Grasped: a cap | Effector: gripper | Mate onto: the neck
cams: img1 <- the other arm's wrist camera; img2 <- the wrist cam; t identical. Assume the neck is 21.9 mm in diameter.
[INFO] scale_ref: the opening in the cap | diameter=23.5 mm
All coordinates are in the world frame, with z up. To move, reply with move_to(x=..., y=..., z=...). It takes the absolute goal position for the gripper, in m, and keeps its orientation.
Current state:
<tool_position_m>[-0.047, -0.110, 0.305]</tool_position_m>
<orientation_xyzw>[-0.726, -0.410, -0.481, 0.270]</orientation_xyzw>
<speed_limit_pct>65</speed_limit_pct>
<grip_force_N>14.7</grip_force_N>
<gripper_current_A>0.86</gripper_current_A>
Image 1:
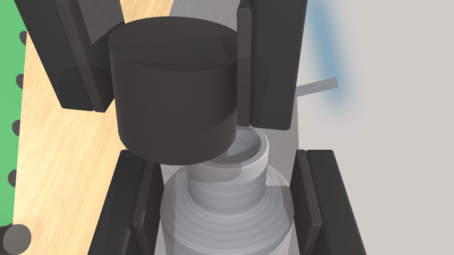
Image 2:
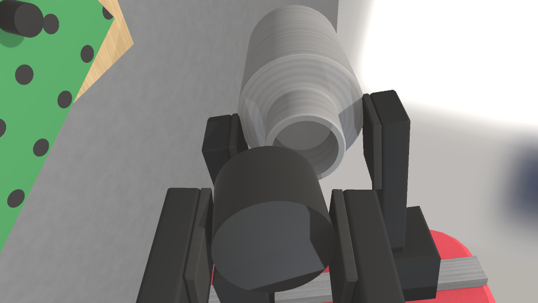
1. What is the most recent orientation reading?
[-0.726, -0.410, -0.481, 0.270]
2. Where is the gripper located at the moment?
[-0.047, -0.110, 0.305]
